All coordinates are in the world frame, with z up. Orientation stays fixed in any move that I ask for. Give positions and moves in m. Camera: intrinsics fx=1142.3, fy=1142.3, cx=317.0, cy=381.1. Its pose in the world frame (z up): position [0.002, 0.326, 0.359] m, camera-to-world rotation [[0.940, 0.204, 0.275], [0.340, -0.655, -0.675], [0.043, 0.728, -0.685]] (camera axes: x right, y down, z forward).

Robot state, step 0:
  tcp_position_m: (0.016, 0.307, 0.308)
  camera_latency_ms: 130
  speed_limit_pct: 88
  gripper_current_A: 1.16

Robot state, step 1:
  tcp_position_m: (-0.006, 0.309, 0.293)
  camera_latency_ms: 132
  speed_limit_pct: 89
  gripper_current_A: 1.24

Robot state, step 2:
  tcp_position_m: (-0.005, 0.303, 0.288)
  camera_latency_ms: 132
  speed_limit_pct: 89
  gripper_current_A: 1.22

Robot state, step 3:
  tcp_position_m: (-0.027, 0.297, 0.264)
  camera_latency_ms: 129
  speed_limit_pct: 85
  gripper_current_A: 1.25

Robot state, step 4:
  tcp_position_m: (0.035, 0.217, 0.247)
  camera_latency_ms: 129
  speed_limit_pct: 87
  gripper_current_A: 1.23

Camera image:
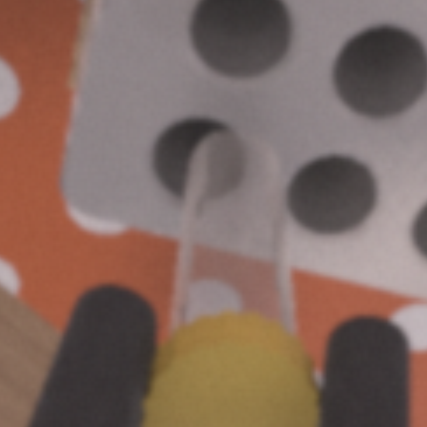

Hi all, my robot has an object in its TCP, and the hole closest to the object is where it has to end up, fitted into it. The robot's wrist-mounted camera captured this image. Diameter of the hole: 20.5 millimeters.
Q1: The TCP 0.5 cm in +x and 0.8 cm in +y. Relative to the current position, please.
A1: (0.005, 0.008, 0.000)
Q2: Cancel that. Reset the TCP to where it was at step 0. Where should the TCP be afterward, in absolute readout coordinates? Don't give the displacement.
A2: (0.016, 0.307, 0.308)
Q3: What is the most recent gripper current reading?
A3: 1.23 A
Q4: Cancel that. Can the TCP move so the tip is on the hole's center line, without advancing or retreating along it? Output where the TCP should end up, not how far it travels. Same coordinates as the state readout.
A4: (0.029, 0.212, 0.248)
